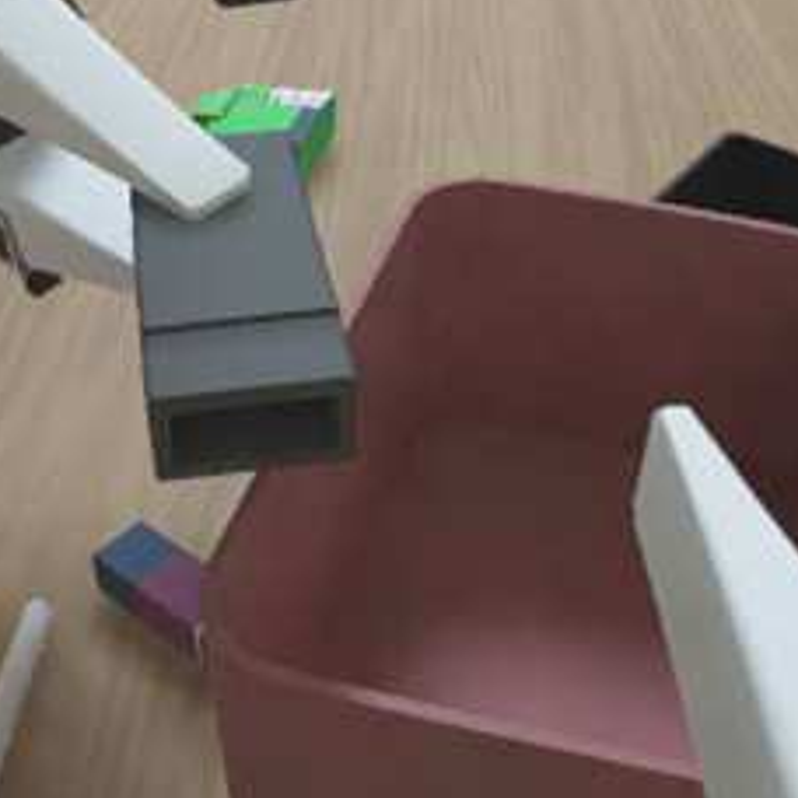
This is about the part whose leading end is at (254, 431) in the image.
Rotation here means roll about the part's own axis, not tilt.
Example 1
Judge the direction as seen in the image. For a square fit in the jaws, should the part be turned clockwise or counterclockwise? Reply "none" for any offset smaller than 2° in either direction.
Counterclockwise

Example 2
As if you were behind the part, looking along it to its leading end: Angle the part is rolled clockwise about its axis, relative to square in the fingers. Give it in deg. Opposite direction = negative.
-6
